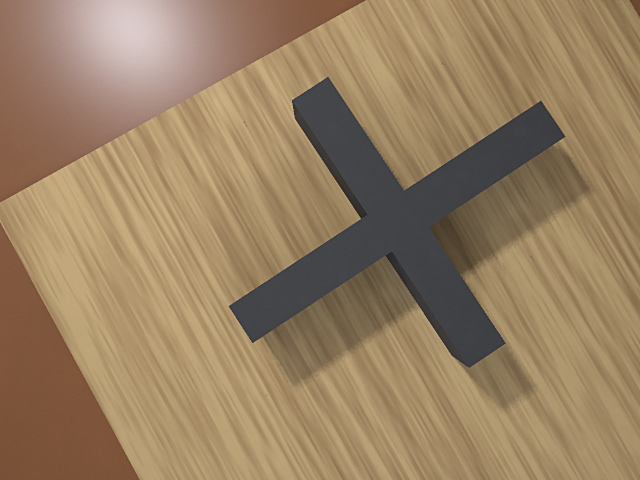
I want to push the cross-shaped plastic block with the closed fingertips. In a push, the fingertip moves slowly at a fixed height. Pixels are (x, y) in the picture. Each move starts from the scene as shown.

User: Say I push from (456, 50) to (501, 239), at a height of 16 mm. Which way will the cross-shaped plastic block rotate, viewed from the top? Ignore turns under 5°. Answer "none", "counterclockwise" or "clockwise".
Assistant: clockwise

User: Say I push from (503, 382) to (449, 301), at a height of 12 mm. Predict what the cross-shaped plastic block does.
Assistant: It slides along with almost no turn.

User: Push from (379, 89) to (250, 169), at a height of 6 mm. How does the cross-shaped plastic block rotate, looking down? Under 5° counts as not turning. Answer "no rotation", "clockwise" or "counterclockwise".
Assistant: counterclockwise

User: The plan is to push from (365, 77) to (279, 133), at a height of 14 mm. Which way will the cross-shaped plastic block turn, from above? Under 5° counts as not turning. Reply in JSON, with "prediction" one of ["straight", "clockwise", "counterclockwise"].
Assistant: {"prediction": "counterclockwise"}

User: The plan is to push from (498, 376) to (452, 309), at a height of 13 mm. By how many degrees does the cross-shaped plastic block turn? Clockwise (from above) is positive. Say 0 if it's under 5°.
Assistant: 0

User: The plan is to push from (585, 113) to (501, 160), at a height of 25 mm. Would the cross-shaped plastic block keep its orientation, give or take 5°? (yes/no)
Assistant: yes

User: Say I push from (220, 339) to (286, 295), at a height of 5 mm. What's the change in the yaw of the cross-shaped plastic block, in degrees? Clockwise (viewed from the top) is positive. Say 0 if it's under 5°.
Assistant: 0
